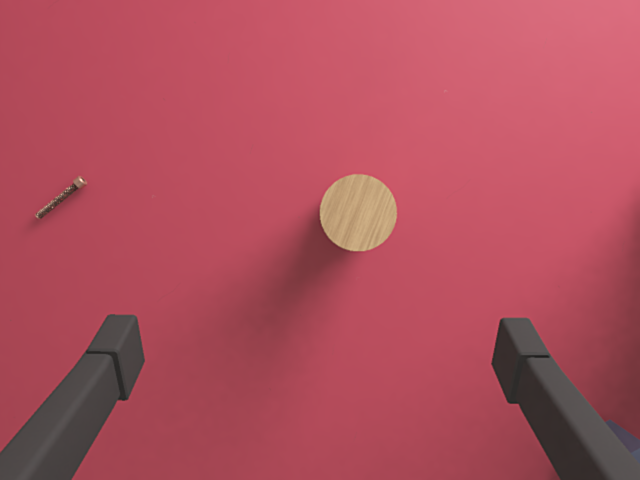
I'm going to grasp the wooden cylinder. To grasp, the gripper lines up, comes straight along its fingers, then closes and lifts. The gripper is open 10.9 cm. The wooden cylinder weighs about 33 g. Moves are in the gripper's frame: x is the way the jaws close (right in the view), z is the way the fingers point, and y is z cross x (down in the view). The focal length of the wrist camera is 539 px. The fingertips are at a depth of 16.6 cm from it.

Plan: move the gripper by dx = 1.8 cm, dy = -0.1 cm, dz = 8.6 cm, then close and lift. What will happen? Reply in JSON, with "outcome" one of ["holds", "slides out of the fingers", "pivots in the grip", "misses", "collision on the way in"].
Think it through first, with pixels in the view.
Open fingertips: [238, 219] and [480, 221]
Their height above the table: 4.9 cm
Way in: clear.
The fingers overlap it by 2.5 cm from their tips.
Width at the pads: 3.1 cm
Once gripped, the pads press on it head-on.
Weight: about 33 g
Center of mass: [353, 213]
The pads can hold that.
Answer: {"outcome": "holds"}
